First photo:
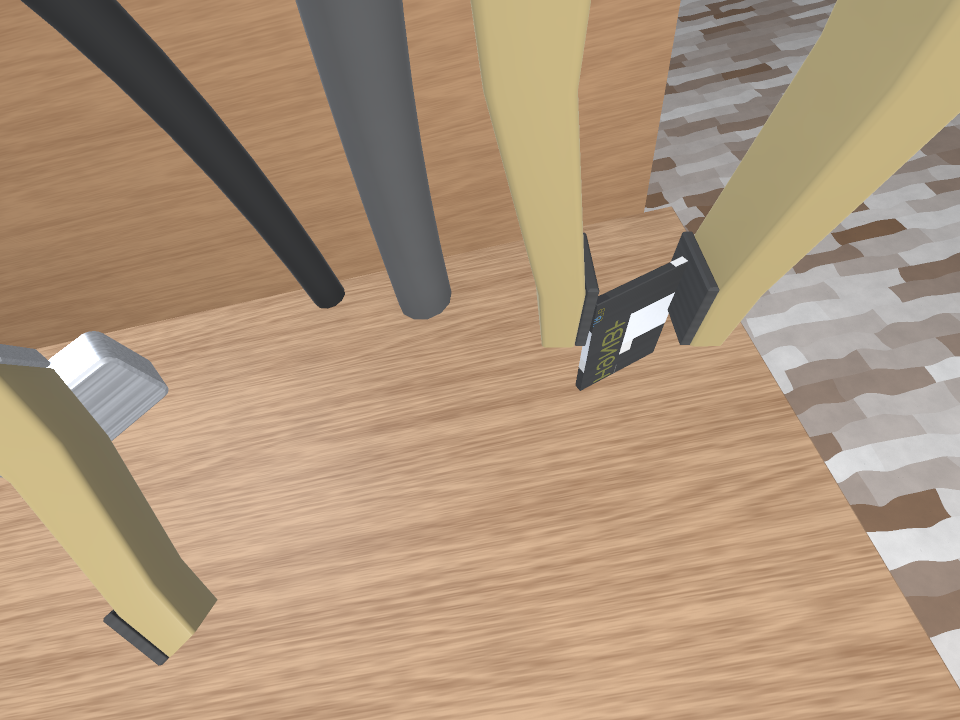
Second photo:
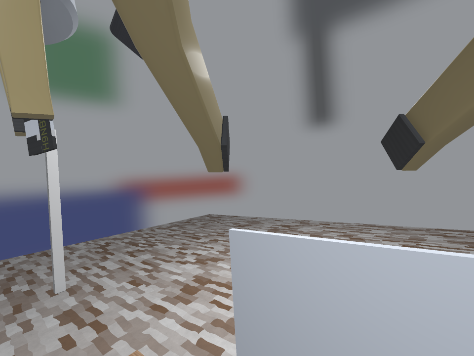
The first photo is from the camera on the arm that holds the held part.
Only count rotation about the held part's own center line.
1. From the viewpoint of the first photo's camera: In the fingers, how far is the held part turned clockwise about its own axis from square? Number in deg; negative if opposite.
-28.8
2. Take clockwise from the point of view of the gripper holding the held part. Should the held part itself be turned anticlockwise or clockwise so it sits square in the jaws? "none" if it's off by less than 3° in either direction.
Clockwise
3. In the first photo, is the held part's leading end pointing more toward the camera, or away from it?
Away
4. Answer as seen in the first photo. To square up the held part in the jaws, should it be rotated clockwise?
Yes
